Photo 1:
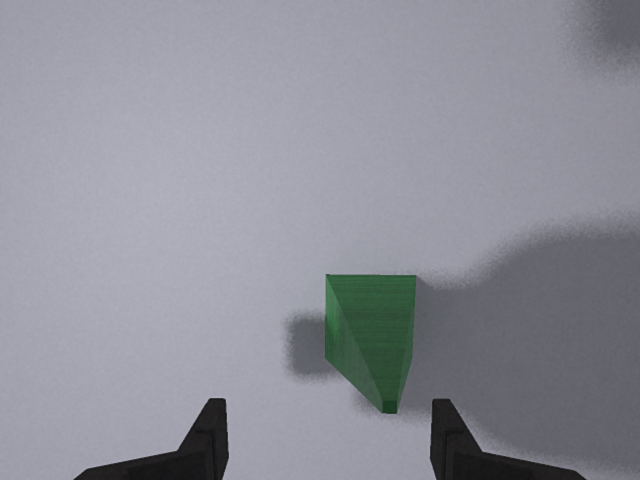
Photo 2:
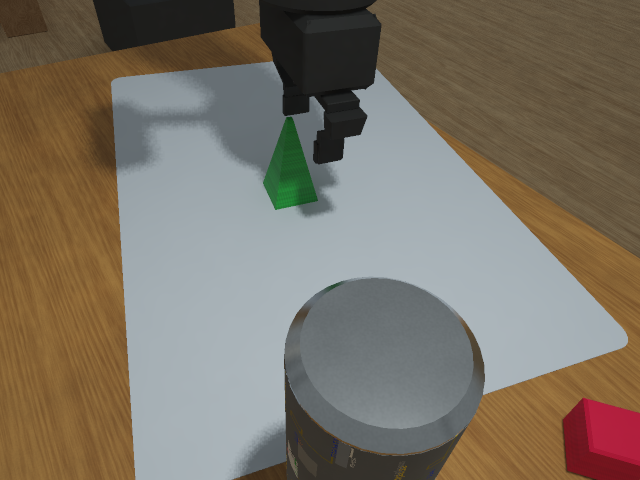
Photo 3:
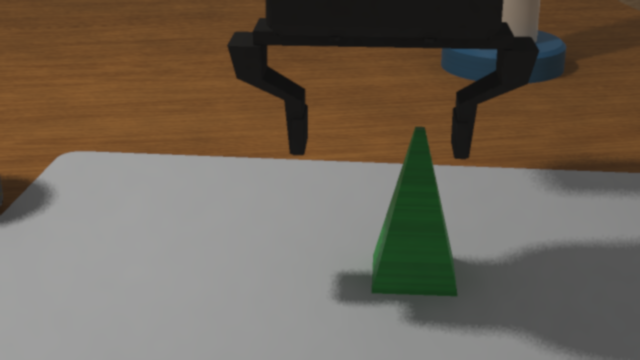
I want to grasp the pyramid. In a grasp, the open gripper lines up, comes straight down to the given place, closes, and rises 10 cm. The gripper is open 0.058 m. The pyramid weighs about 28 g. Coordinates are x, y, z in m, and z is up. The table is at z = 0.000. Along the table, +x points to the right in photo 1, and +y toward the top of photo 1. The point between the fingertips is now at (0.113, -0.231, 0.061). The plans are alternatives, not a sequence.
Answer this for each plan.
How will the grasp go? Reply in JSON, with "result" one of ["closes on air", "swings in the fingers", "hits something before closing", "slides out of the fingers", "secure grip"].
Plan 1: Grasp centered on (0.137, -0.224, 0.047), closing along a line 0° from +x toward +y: {"result": "secure grip"}
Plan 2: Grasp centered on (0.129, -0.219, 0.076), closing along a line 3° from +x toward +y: {"result": "closes on air"}
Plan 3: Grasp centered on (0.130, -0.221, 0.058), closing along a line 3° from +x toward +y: {"result": "secure grip"}
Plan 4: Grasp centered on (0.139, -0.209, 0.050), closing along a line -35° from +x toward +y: {"result": "slides out of the fingers"}
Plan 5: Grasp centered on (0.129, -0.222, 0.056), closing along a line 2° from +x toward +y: {"result": "secure grip"}
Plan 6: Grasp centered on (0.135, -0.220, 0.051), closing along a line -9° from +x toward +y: {"result": "secure grip"}
